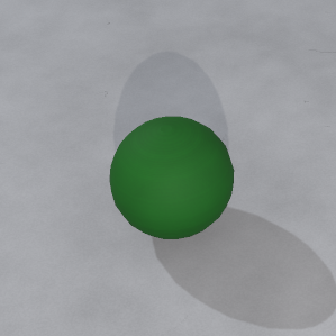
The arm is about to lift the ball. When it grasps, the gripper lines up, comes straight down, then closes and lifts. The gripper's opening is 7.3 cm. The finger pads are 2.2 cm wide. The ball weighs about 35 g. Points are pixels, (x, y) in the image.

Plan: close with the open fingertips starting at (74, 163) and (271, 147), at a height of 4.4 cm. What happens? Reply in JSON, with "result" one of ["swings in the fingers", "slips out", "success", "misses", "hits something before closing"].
{"result": "slips out"}
